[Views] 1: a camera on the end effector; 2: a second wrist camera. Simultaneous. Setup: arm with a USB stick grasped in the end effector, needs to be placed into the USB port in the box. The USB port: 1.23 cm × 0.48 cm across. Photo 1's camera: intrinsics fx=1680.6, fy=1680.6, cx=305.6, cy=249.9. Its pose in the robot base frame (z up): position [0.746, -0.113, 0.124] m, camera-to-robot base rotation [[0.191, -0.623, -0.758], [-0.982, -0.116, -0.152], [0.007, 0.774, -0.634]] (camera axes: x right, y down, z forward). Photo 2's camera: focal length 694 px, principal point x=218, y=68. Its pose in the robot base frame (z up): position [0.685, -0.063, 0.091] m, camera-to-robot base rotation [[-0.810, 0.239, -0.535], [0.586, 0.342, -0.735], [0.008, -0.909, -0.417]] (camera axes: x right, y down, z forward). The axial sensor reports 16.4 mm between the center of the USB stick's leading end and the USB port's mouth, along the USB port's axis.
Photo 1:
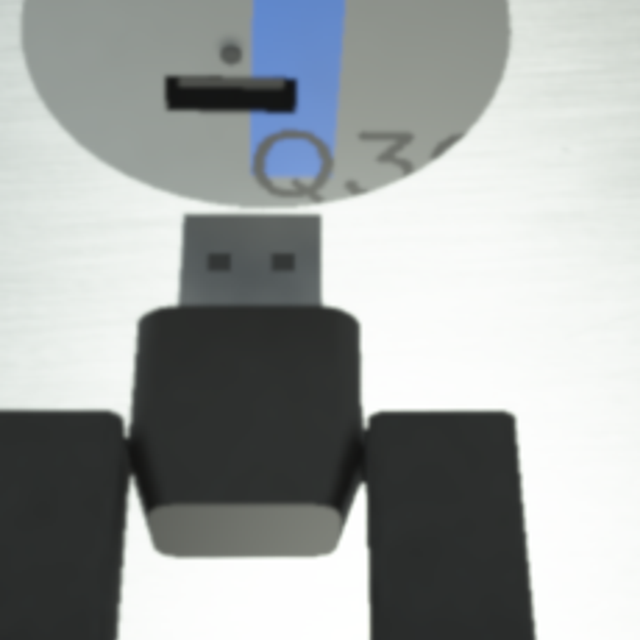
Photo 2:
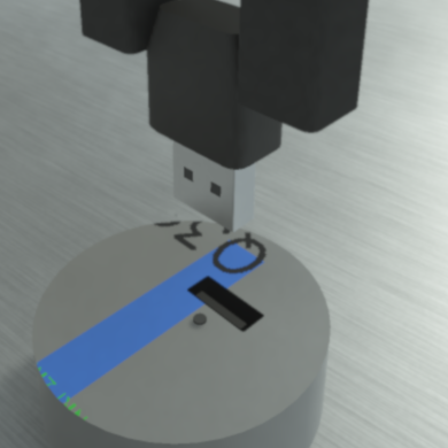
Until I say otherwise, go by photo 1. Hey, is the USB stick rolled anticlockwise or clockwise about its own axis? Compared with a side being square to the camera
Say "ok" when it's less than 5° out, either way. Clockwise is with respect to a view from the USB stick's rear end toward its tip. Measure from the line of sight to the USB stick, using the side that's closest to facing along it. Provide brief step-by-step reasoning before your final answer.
Across its tip, its midline runs from x=183, y=227 to x=322, y=227
Square to the camera, that would run from x=183, y=225 to x=322, y=229
So it's rolled about 2° anticlockwise
Answer: ok
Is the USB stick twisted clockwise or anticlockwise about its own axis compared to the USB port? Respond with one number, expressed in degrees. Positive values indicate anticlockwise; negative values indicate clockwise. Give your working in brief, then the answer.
Across its tip, its midline runs from x=183, y=227 to x=322, y=227
Matched to the USB port, that would run from x=183, y=225 to x=322, y=229
So it's rolled about 2° anticlockwise
Answer: +2
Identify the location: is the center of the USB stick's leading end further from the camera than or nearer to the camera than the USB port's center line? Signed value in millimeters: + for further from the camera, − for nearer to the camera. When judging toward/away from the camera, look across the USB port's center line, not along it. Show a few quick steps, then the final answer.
Photo 1: tip at x=253, y=227, USB port at x=231, y=94
Photo 2: tip at x=212, y=208, USB port at x=224, y=302
Let g be the gap along the axis, d the offset away from photo 1's camera, and s the offset to the right in photo 1
s ≈ 2.2 mm
In photo 1 it looks 11.3 mm out along the axis: 0.71 g + 0.7 d - 0.01 s = 11.3
In photo 2 it looks -1.9 mm across the axis (right is positive): 0.7 d - 0.71 s = -1.9
Solving: g = 16.4 mm, d = -0.5 mm
Answer: -0.5
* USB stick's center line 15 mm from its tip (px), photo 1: x=249, y=369
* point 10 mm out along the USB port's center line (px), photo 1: x=228, y=175
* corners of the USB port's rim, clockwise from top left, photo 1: x=163, y=74, x=298, y=77, x=296, y=114, x=165, y=111
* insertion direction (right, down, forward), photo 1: [-0.01, -0.77, 0.63]
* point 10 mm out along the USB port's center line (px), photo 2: x=225, y=249
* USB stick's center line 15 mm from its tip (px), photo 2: x=213, y=117
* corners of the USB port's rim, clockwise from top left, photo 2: x=185, y=289, x=208, y=274, x=265, y=315, x=243, y=332
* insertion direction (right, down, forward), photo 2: [-0.01, 0.91, 0.42]
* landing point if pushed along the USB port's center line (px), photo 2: x=212, y=296
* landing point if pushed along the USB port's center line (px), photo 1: x=255, y=91
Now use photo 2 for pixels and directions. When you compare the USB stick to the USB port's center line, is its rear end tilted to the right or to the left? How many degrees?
0°
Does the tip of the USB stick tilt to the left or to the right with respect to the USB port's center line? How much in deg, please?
0°
